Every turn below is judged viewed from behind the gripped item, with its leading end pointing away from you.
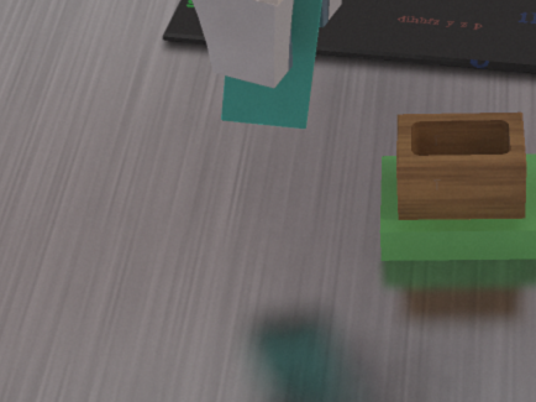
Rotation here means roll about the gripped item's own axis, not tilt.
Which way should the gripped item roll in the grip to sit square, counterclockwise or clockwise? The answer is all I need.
clockwise
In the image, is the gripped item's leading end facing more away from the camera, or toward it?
away
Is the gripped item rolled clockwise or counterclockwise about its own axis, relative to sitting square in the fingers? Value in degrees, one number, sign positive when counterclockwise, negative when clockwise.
23
